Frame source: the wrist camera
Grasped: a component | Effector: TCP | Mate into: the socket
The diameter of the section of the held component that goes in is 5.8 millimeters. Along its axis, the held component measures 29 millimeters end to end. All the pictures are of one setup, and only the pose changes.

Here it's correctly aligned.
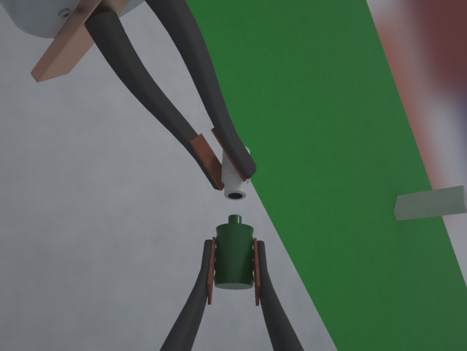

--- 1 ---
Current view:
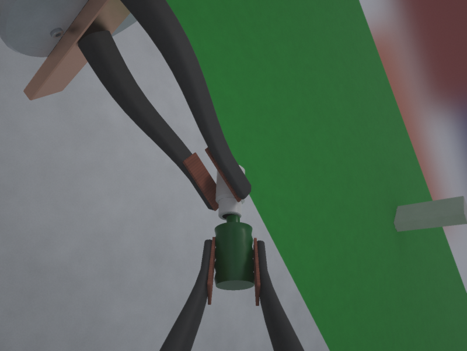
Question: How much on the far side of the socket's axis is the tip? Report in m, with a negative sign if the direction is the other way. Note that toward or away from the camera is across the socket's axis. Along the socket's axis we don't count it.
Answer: 0.0000
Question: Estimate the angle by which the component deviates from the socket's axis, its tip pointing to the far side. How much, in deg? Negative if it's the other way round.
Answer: 3
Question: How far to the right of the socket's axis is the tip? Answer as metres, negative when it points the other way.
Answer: 0.0015
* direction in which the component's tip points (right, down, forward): [-0.02, -0.85, 0.53]

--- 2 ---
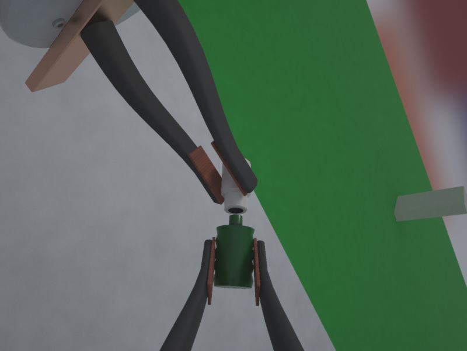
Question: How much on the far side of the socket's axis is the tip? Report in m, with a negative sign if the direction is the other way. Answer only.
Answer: -0.0001
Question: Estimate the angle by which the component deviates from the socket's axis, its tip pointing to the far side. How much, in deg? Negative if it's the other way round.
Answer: -6
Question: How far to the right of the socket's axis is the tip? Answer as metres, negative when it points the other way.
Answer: 0.0001
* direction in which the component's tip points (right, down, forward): [0.05, -0.93, 0.37]

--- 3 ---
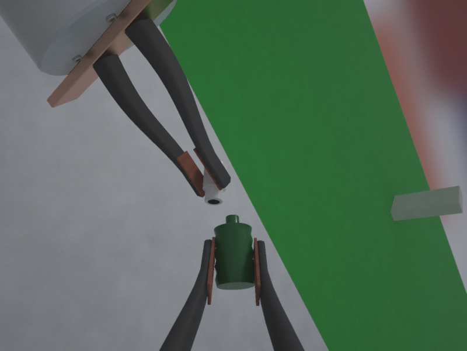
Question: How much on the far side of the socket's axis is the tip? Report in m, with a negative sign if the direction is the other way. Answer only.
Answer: -0.0337
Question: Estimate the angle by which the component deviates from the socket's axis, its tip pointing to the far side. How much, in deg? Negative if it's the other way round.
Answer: 2
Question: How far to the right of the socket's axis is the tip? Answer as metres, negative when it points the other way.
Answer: 0.0093
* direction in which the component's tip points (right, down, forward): [-0.05, -0.87, 0.48]

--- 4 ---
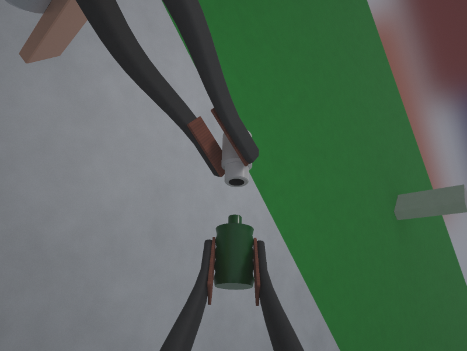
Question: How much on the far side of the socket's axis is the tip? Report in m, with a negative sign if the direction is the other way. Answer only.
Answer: 0.0113
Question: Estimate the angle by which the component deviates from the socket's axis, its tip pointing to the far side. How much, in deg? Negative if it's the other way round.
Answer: 0
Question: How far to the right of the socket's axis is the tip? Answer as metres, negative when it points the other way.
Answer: -0.0004
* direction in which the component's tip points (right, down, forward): [0.02, -0.89, 0.46]

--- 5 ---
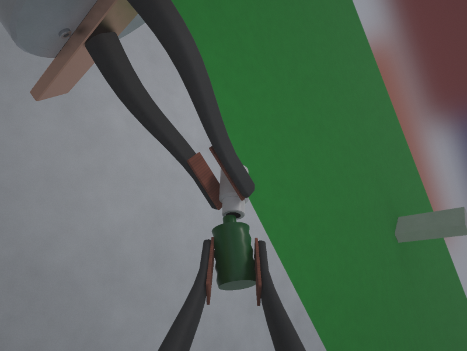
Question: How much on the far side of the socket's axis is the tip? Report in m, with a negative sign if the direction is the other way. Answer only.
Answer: -0.0003
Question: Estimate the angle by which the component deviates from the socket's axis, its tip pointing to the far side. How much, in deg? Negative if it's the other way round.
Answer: 0
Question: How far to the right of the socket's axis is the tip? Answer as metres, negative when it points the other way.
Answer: -0.0018
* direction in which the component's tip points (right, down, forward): [-0.12, -0.85, 0.51]
